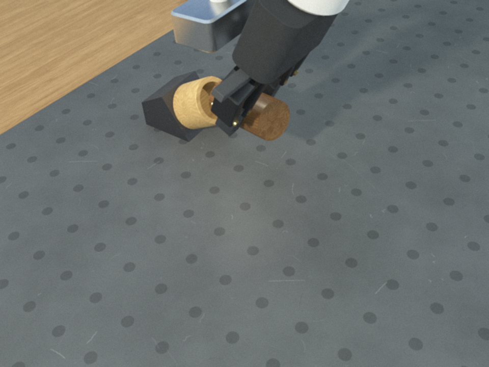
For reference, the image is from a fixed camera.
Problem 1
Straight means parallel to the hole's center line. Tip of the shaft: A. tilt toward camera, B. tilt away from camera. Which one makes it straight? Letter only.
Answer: A
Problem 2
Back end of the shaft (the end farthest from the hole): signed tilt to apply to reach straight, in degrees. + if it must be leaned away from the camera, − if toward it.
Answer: 9°
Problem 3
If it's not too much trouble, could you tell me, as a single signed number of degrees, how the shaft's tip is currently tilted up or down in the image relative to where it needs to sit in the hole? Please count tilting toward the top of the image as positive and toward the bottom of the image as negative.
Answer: +24°
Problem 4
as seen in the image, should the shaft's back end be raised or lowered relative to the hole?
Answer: it should be raised.
